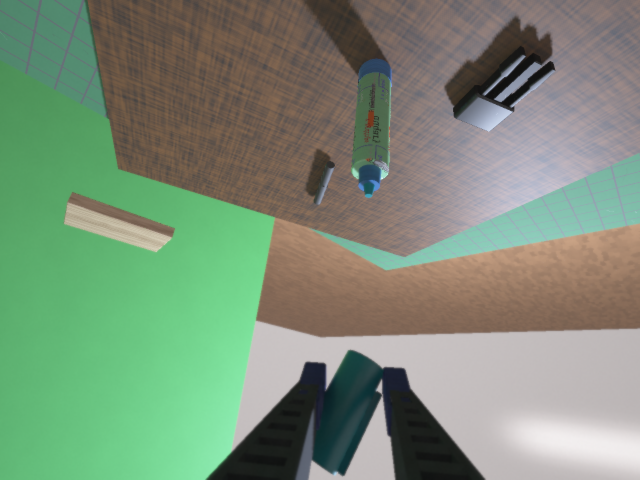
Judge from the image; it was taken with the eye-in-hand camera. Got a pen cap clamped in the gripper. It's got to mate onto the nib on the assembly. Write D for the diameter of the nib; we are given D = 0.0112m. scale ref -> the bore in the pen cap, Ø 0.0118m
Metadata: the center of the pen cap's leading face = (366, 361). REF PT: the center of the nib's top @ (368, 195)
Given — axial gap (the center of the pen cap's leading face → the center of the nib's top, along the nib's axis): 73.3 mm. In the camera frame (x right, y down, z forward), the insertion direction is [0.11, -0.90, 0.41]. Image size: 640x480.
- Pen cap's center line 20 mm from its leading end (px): (338, 414)
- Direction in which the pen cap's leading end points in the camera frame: [0.52, -0.74, 0.42]
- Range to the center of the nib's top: 15.5 cm
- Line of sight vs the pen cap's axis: 78°
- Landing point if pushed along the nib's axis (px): (373, 191)
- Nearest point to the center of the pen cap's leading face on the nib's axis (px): (359, 361)
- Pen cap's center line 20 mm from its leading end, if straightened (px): (363, 423)
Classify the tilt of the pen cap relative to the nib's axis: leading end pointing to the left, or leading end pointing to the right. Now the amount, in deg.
25° right
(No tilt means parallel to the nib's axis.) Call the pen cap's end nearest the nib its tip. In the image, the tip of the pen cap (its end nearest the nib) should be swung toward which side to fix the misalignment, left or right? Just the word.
left
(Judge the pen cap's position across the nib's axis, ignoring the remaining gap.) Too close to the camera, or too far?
Too close.
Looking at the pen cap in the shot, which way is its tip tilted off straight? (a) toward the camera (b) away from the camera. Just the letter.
b
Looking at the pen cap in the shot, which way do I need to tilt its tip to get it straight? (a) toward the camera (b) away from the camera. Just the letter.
a
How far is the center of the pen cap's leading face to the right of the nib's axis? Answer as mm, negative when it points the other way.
2
